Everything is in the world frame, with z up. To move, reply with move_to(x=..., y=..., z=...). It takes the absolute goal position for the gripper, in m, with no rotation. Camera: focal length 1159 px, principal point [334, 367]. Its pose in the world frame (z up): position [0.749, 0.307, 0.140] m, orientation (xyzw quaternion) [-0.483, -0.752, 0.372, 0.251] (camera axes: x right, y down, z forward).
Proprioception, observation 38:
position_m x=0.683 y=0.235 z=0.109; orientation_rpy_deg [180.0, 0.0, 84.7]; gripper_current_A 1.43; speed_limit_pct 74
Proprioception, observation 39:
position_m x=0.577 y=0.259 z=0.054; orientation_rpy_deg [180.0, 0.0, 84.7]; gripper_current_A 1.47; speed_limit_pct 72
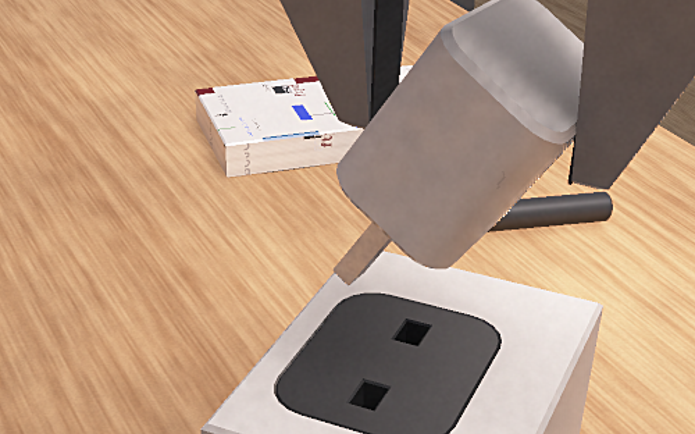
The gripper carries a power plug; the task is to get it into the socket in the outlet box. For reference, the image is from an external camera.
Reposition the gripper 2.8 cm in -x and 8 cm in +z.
move_to(x=0.549, y=0.259, z=0.134)
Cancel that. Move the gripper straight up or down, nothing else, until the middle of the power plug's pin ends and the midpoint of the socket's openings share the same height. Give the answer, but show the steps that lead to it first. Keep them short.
Now at x=0.577 y=0.259 z=0.054
Move by x=0.000 y=0.000 z=-0.020
x: 0.577 + 0.000 = 0.577
y: 0.259 + 0.000 = 0.259
z: 0.054 - 0.020 = 0.034
=> move_to(x=0.577, y=0.259, z=0.034)
